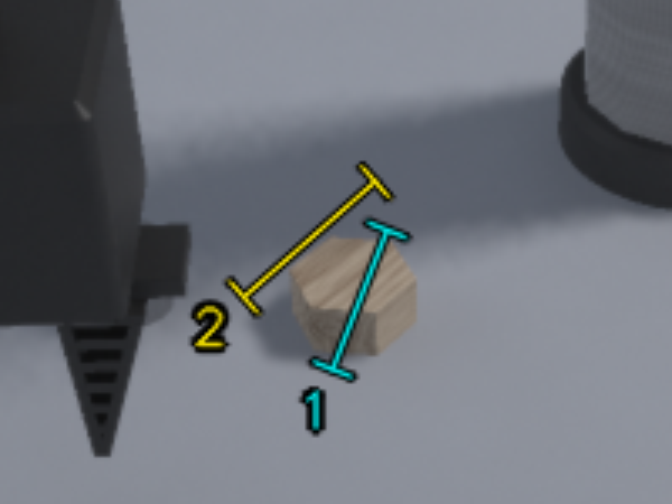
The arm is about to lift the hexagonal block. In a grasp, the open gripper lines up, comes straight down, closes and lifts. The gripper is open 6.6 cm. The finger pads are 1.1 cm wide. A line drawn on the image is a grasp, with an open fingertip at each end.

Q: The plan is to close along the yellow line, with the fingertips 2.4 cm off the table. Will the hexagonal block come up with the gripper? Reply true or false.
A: false
